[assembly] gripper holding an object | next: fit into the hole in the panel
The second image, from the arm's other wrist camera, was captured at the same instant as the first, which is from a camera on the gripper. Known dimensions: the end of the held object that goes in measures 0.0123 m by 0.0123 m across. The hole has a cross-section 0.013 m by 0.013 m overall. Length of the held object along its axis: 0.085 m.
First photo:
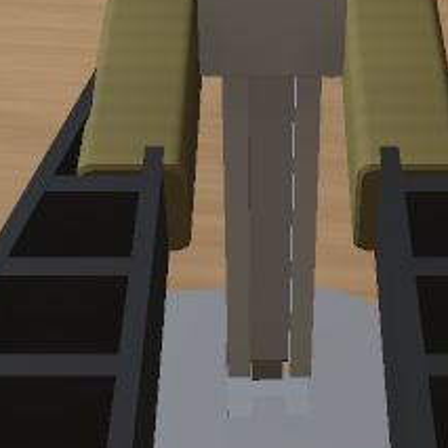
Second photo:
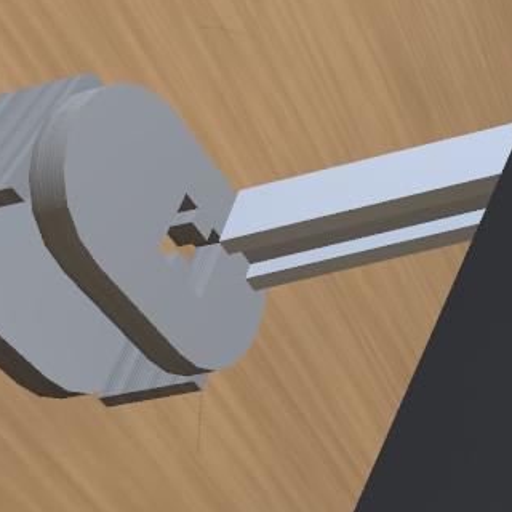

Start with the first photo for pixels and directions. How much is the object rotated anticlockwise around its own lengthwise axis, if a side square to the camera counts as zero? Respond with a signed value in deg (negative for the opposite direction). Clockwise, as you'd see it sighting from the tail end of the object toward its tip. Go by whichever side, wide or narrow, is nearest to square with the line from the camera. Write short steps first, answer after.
Across its tip, its midline runs from [229, 343] to [309, 343]
Square to the camera, that would run from [229, 342] to [309, 343]
So it's rolled about 0°
=> 0
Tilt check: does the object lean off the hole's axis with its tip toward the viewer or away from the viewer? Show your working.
Tip at [269, 343]
50 mm back along its center line: [271, 92]
If it were straight, that would be at [269, 107]
The difference has a component of 15.7 px away from the viewer
At about 5.49 px/mm, that's 15.7 / 5.49 = 2.9 mm
Its tail end leans asin(2.9 / 50) = 3° that way, so its tip points toward the viewer
=> toward
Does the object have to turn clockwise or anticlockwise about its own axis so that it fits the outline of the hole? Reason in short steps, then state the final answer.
Across its tip, its midline runs from [229, 343] to [309, 343]
Matched to the hole, that would run from [229, 344] to [309, 341]
So it's rolled about 2° clockwise
=> anticlockwise
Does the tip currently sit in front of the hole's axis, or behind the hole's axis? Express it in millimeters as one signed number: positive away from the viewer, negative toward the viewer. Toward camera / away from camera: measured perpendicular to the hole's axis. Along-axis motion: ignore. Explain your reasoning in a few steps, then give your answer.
The first photo: tip at [269, 343], hole at [267, 377]
The second photo: tip at [246, 240], hole at [193, 245]
Let g be the gap along the axis, d the offset away from the first photo's camera, and s the offset to the right in the first photo
s ≈ 0.3 mm
In the first photo it looks 4.8 mm out along the axis: 0.55 g + 0.84 d = 4.8
In the second photo it looks 8.3 mm out along the axis: 0.83 g + 0.43 d + 0.36 s = 8.3
Solving: g = 10.5 mm, d = -1.1 mm
=> -1.1
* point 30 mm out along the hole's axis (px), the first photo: [267, 254]
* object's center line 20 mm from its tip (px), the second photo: [356, 213]
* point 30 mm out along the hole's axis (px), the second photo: [353, 213]
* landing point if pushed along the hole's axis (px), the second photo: [191, 251]
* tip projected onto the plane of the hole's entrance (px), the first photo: [269, 383]
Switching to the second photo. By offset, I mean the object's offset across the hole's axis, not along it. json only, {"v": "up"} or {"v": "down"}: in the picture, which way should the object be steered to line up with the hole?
{"v": "up"}
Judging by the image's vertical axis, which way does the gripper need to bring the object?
Up
